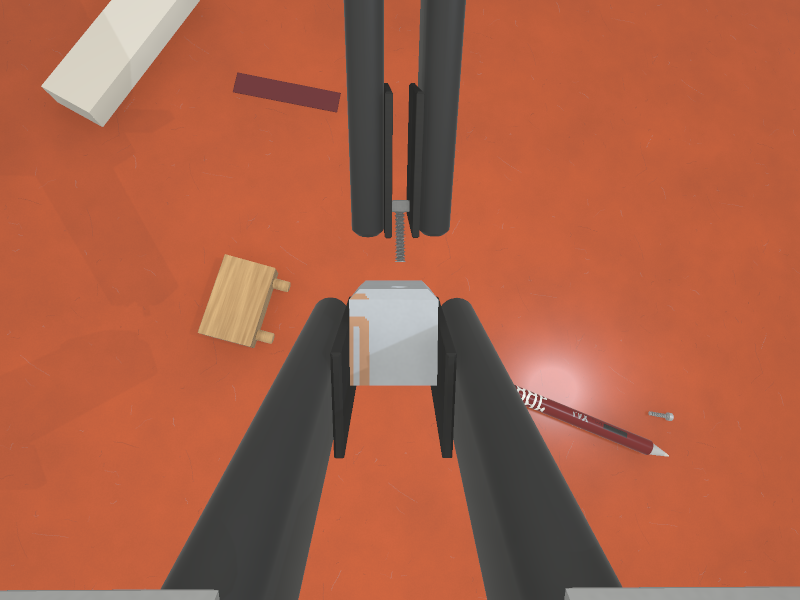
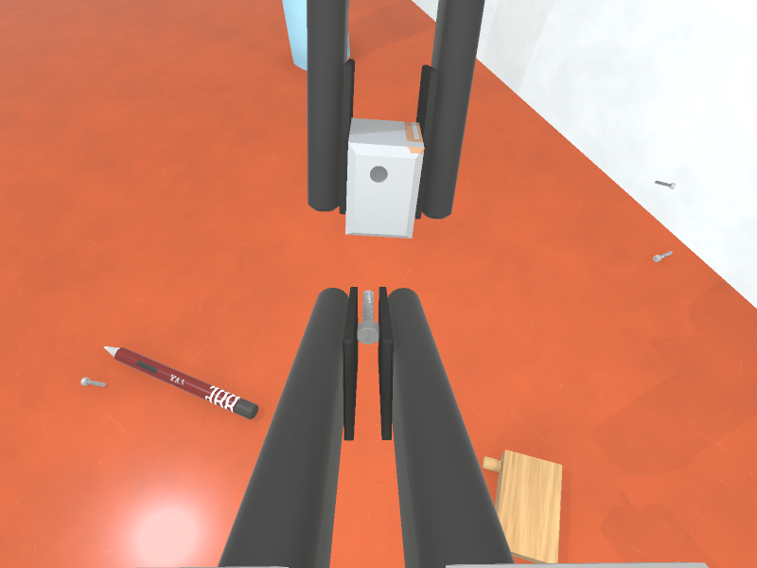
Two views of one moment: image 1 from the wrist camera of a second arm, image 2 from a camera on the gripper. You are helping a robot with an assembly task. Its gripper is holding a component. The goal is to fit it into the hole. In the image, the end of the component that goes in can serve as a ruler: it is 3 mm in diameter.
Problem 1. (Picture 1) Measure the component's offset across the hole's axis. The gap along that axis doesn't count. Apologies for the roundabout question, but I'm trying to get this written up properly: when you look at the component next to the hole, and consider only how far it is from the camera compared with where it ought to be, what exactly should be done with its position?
Move it closer to the camera
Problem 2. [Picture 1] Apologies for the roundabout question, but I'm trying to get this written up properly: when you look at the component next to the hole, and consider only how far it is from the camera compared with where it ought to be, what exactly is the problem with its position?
It's too far from the camera
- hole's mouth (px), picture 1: (400, 286)
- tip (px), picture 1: (400, 261)
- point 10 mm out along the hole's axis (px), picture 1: (400, 238)
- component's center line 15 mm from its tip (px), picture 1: (399, 206)
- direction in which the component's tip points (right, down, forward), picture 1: [0.01, 0.99, 0.13]
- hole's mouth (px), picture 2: (378, 174)
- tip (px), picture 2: (368, 293)
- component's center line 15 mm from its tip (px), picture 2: (368, 332)
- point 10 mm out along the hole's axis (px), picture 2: (378, 194)
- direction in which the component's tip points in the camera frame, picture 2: [-0.02, -0.61, 0.79]
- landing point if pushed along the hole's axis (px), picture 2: (368, 285)
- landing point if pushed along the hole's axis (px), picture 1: (400, 275)
